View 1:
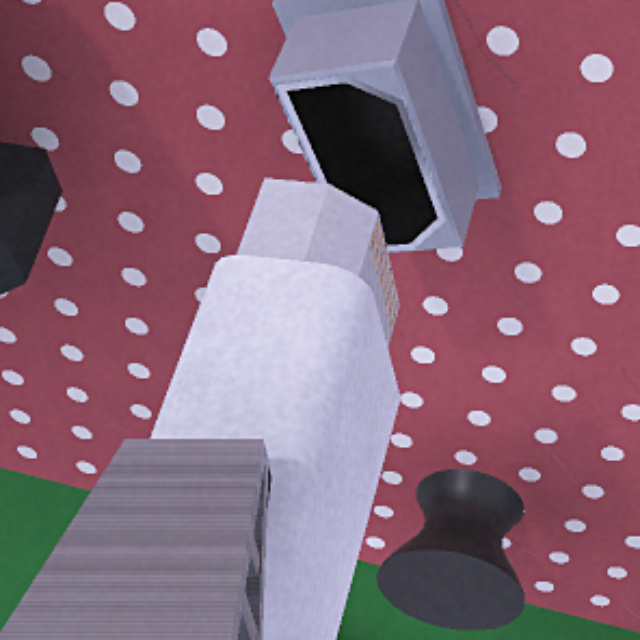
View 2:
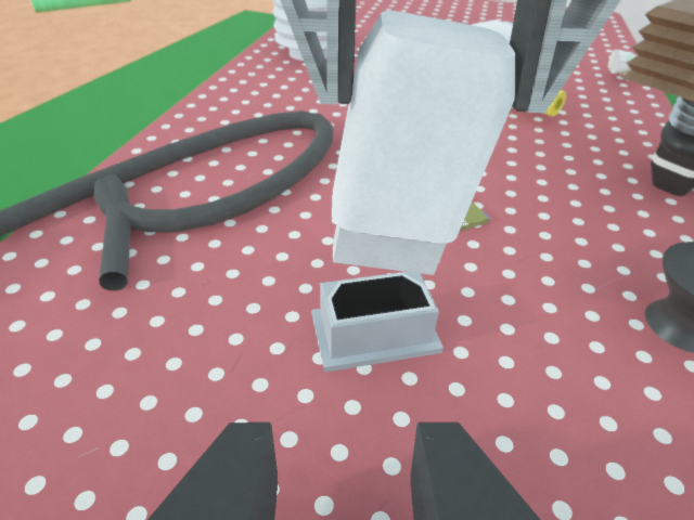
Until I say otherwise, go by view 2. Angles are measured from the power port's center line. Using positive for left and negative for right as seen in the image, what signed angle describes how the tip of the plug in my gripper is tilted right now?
9°
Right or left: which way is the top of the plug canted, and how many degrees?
Right, 9 degrees
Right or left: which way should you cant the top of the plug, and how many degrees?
Left, 9 degrees
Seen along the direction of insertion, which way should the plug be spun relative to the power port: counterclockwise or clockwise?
It should be spun counterclockwise.
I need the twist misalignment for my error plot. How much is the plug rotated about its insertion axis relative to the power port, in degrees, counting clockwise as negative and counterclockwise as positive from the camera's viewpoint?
-12°
